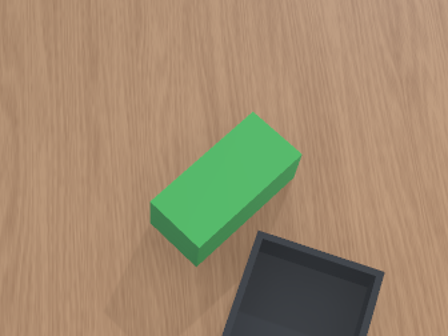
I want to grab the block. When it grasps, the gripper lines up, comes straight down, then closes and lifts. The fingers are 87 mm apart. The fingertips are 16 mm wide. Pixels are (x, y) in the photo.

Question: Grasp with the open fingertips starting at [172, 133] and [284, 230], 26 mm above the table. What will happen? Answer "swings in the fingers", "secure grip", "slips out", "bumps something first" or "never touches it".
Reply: secure grip
